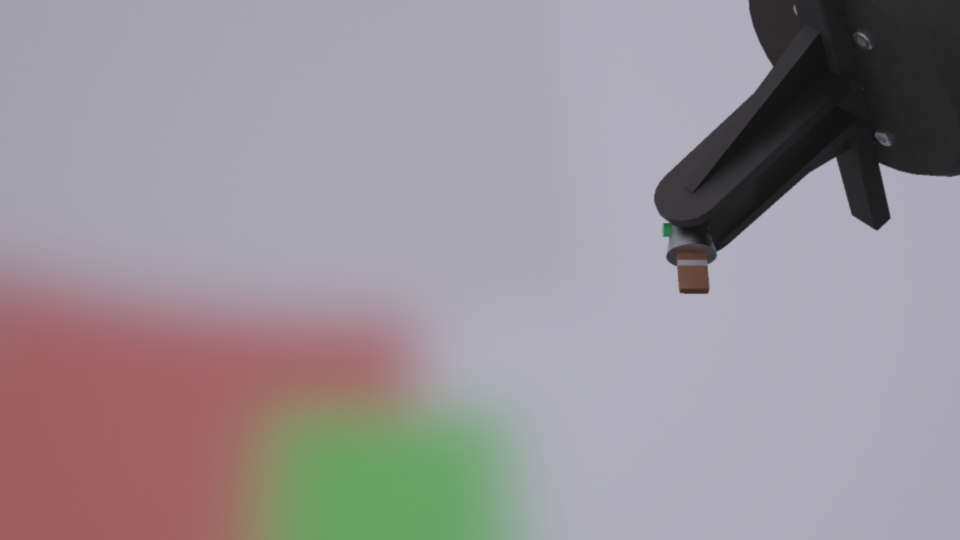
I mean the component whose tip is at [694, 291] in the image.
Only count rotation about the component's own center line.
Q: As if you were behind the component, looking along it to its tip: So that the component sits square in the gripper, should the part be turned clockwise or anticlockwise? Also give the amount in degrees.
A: clockwise, 22 deg
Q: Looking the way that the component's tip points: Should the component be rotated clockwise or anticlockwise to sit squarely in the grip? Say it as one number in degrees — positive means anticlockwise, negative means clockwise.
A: -22
